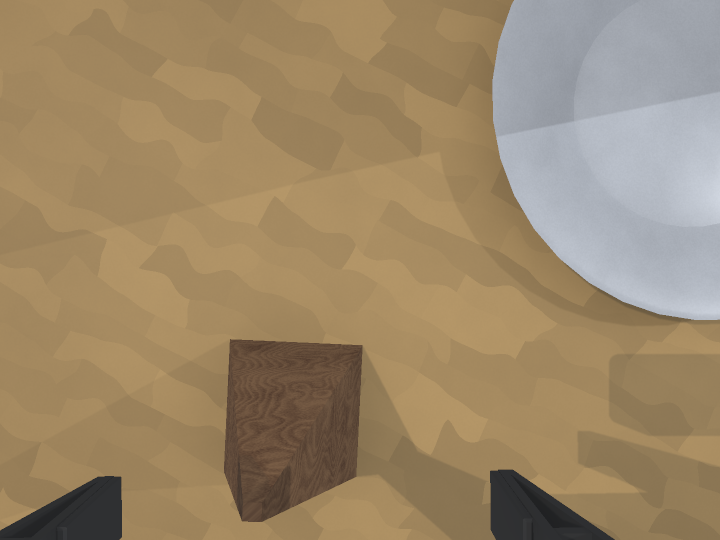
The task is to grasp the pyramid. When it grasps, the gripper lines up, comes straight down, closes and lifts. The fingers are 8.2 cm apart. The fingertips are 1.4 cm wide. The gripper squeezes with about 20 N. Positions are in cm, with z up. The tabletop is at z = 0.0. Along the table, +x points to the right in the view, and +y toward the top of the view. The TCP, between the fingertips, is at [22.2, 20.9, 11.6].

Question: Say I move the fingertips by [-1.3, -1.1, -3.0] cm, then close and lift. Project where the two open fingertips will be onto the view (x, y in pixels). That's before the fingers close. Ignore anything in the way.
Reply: [123, 494] and [415, 489]

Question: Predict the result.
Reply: It's held firmly, and lifts cleanly.
